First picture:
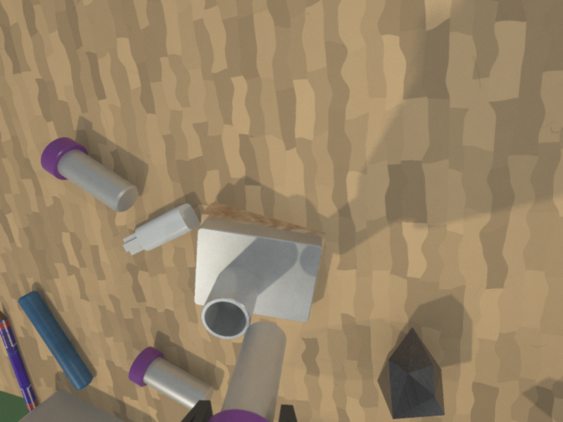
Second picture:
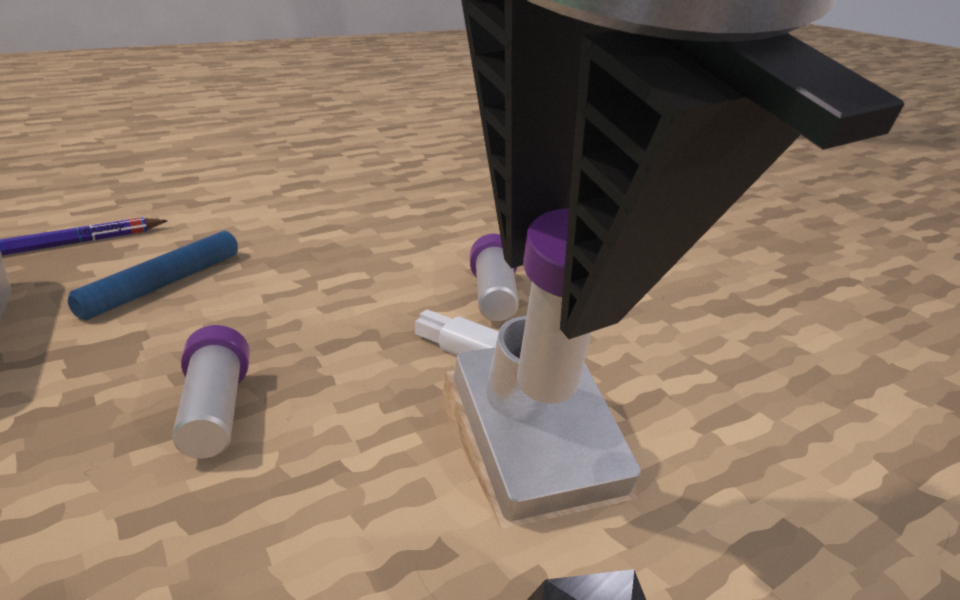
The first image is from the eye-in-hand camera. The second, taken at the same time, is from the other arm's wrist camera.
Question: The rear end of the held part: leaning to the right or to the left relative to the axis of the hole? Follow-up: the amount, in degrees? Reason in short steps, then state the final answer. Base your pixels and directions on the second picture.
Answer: Leading end at x=547, y=382
20 mm back along its center line: x=556, y=335
If it were straight, that would be at x=560, y=336
The difference has a component of 4.5 px to the left
At about 3.57 px/mm, that's 4.5 / 3.57 = 1.3 mm
Its rear end leans asin(1.3 / 20) = 4° that way, so its leading end points to the right
So: left, 4°
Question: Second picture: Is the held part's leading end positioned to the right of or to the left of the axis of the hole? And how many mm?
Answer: right, 7.8 mm
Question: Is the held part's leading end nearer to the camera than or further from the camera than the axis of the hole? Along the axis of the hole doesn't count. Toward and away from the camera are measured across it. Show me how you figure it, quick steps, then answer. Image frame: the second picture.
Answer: The second picture: leading end at x=547, y=382, hole at x=532, y=340
The first picture: leading end at x=266, y=336, hole at x=225, y=319
Let g be the gap along the axis, d the offset away from the second picture's camera, and s the offset to the right in the second picture
s ≈ 7.8 mm
In the second picture it looks -10.9 mm out along the axis: 0.7 g + 0.71 d - 0.02 s = -10.9
In the first picture it looks 19.4 mm across the axis (right is positive): -0.94 d + 0.35 s = 19.4
Solving: g = 2.6 mm, d = -17.7 mm
So: nearer
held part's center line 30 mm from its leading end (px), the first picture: x=252, y=394
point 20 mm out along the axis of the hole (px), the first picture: x=213, y=351
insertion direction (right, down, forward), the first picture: [0.09, -0.36, 0.93]
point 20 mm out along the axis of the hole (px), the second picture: x=544, y=295
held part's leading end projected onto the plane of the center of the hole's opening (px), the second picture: x=545, y=387
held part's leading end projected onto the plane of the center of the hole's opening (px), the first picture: x=266, y=331
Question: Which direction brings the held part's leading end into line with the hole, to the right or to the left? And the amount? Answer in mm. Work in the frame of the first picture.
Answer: left, 19.4 mm
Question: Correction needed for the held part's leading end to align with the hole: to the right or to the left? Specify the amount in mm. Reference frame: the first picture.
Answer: left, 19.4 mm
